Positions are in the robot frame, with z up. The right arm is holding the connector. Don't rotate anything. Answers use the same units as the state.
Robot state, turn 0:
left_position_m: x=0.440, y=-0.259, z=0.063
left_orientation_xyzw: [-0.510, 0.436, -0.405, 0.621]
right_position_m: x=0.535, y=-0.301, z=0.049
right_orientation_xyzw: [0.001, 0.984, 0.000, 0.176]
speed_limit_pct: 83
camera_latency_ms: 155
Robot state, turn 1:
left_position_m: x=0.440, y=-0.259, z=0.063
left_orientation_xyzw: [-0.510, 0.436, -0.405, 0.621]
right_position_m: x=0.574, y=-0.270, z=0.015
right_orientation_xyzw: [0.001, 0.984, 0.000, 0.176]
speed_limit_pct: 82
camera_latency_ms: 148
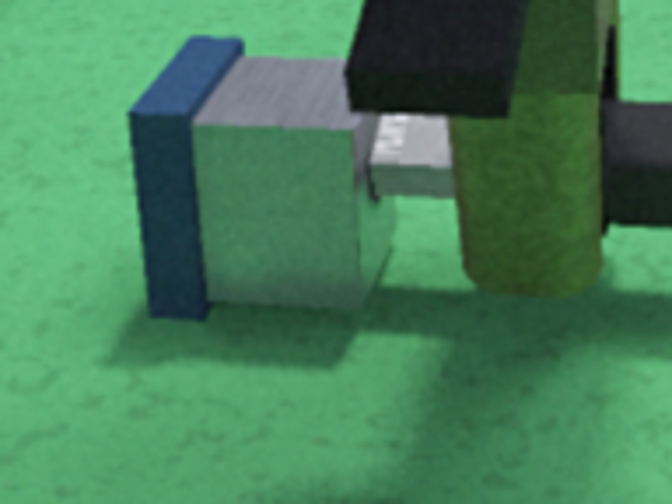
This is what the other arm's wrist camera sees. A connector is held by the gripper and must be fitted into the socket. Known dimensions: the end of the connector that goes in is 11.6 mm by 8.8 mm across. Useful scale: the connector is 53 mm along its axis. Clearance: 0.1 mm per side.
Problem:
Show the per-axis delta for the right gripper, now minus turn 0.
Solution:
x=0.039, y=0.031, z=-0.034
